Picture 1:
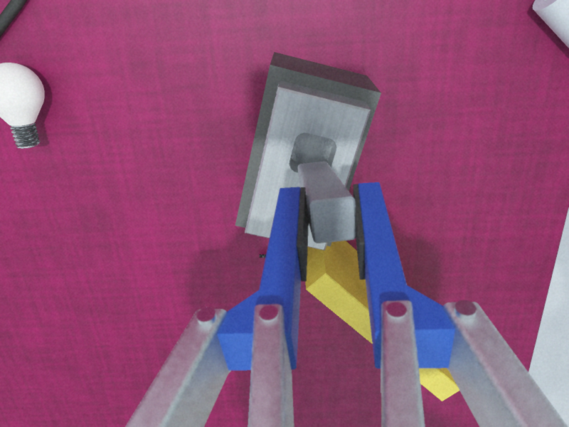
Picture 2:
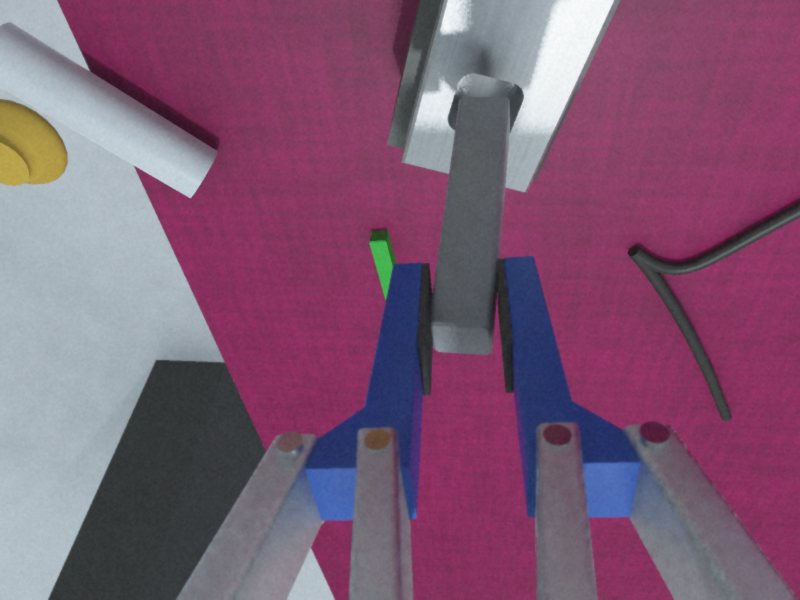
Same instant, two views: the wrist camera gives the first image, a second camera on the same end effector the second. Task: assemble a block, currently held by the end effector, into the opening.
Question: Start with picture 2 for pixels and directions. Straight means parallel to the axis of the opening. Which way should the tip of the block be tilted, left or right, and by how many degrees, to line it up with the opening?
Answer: Left, 3 degrees
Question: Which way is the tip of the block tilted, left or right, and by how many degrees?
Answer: Right, 3 degrees
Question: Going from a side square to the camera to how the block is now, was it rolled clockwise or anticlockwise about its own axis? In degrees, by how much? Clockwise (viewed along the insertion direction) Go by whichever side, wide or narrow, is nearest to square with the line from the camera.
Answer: 7° anticlockwise
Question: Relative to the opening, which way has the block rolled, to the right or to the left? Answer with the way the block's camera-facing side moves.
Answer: Left
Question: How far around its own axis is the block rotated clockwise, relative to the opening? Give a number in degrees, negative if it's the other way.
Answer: -20
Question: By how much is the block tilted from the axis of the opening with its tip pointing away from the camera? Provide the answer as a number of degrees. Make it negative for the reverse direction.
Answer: -11
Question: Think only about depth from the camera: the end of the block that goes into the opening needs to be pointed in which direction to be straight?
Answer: Away from the camera
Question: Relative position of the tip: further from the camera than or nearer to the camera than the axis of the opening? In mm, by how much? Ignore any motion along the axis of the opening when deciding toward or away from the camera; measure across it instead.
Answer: 5.9 mm nearer
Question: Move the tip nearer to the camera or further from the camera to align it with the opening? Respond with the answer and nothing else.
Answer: Further
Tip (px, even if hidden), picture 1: (313, 177)
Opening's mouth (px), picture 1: (312, 155)
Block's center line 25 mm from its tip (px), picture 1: (318, 188)
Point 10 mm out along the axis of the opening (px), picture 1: (313, 162)
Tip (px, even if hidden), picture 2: (485, 114)
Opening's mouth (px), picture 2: (484, 108)
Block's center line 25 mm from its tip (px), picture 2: (478, 180)
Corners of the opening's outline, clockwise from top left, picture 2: (462, 69), (528, 87), (505, 144), (443, 128)
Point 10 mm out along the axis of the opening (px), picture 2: (484, 126)
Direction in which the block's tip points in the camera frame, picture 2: [0.14, -0.85, 0.51]
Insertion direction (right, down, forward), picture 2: [0.11, -0.74, 0.67]
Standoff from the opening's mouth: 13.2 mm
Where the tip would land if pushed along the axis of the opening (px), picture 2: (485, 90)
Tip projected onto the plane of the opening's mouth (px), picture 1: (312, 167)
